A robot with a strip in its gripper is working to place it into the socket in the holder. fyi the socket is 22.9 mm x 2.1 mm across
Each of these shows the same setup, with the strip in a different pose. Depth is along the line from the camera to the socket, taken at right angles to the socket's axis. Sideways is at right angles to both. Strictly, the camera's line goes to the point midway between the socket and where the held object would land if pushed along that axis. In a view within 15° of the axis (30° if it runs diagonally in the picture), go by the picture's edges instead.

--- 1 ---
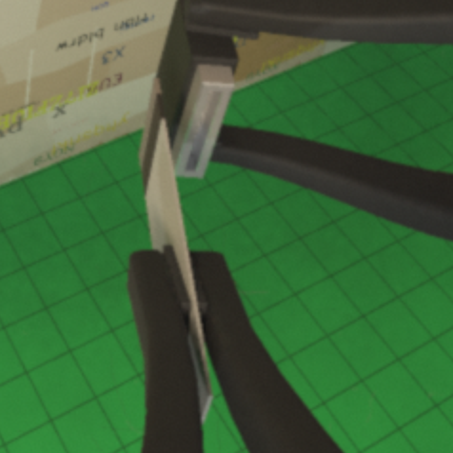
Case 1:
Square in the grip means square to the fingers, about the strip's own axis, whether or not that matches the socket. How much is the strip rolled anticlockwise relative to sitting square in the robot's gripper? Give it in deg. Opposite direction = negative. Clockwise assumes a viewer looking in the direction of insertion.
-0.4
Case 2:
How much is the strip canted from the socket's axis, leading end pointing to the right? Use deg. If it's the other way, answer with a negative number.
+0.2
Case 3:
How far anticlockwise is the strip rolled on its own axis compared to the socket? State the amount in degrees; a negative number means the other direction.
+3.1
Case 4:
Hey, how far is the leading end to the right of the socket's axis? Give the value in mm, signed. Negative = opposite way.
-10
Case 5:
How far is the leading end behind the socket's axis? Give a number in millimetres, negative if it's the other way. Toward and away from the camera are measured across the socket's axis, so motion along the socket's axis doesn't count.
-8
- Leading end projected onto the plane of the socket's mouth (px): [147, 114]

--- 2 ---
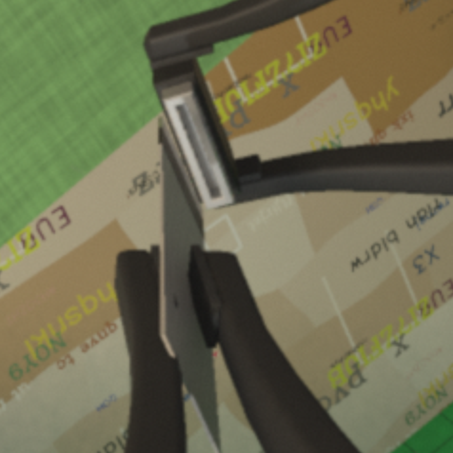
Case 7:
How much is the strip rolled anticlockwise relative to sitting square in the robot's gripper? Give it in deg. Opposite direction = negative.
+25.8
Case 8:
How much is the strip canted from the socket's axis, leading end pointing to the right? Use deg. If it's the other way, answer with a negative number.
+1.9
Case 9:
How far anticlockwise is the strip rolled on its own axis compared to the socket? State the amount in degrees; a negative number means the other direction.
+1.6
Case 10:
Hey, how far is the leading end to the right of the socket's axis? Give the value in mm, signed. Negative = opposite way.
-4
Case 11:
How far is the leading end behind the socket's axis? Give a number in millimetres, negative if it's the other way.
-5
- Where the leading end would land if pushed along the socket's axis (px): [177, 133]

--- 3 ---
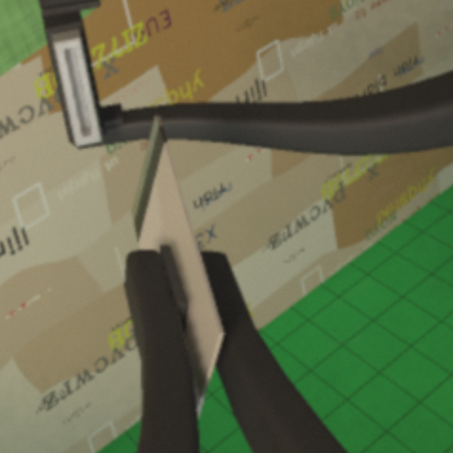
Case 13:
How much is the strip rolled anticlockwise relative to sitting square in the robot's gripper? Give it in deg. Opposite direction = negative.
-8.6
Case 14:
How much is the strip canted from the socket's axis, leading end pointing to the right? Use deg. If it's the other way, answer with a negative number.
+2.3
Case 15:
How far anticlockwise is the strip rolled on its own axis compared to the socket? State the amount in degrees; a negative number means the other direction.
-22.5
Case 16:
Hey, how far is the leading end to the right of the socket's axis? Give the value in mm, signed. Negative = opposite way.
+10
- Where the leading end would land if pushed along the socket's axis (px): [120, 86]

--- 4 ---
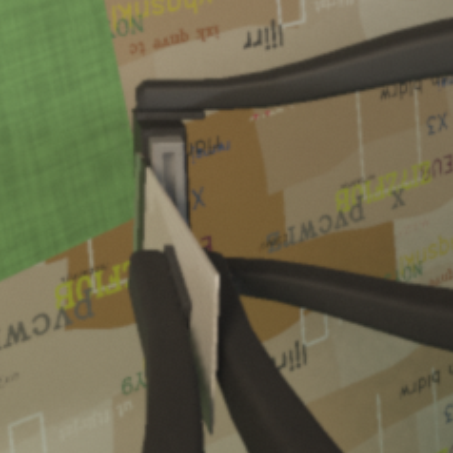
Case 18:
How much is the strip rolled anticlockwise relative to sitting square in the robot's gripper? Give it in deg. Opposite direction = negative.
-0.5
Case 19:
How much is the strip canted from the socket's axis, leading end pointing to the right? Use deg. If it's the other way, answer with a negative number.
-3.7
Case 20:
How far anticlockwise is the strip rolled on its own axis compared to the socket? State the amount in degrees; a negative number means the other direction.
-4.4
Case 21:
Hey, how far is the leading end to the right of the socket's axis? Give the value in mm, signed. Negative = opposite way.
-6
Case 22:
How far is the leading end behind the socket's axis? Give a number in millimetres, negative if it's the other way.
-4
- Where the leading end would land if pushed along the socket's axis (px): [135, 203]

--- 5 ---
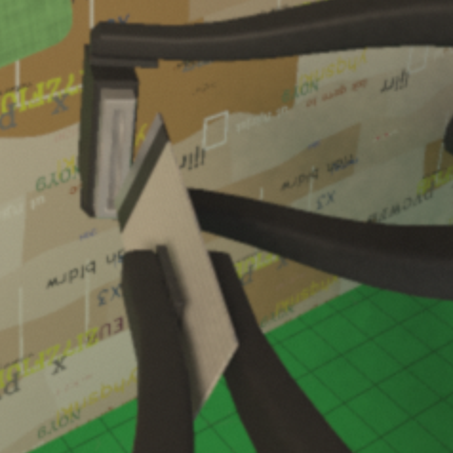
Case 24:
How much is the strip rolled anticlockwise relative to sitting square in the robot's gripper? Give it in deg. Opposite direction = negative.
-19.0
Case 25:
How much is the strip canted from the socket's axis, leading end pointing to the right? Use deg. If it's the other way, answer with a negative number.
+1.3
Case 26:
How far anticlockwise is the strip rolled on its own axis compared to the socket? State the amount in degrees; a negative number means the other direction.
-19.0
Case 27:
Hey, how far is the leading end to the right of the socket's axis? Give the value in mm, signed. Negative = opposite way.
+4
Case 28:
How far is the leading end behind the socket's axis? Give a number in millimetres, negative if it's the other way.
-2
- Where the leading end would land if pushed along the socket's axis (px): [133, 145]

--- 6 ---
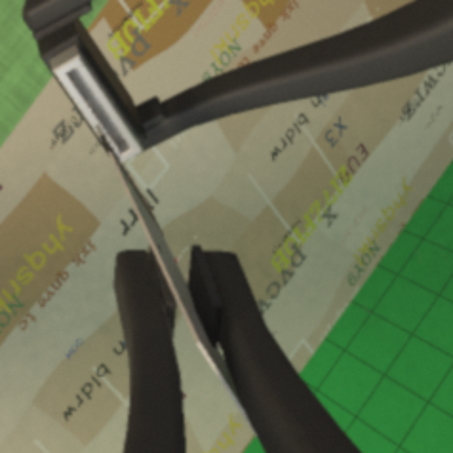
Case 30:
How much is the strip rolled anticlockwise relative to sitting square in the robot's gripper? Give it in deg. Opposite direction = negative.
+31.8
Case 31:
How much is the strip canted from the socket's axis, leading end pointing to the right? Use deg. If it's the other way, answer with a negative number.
-4.4
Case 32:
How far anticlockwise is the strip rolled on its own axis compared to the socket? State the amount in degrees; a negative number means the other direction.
-2.3
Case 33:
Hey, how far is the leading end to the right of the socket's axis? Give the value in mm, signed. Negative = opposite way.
+1
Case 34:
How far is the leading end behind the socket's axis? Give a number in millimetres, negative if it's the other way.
+5
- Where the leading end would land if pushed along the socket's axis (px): [111, 132]

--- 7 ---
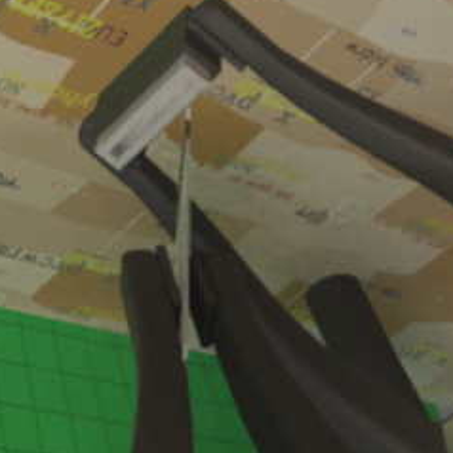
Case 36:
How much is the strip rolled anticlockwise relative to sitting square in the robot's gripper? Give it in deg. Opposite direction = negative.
+0.7
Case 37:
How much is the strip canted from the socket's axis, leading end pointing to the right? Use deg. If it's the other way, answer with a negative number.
-1.9
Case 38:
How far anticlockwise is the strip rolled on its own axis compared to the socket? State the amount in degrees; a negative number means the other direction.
+35.7
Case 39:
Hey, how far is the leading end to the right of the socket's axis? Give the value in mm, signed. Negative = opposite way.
+7
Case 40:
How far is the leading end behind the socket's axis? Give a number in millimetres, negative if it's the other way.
+7
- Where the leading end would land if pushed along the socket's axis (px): [183, 154]

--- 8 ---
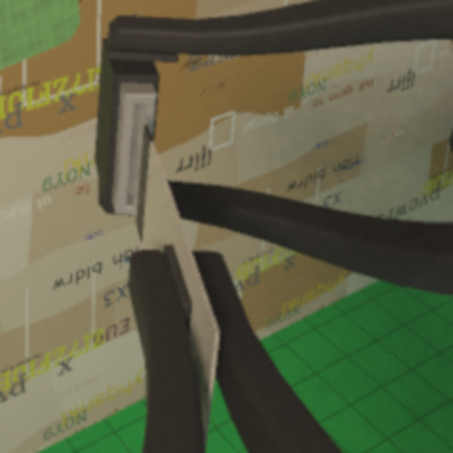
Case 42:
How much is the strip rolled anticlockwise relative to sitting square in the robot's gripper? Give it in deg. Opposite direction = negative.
0.0
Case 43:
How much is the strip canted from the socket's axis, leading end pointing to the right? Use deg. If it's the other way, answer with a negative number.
0.0
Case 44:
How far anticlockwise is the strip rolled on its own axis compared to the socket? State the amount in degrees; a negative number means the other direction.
0.0
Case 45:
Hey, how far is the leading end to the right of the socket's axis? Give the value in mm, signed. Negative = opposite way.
0
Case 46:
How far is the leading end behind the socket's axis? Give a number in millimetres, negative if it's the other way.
0
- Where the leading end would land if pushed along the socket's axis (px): [136, 156]
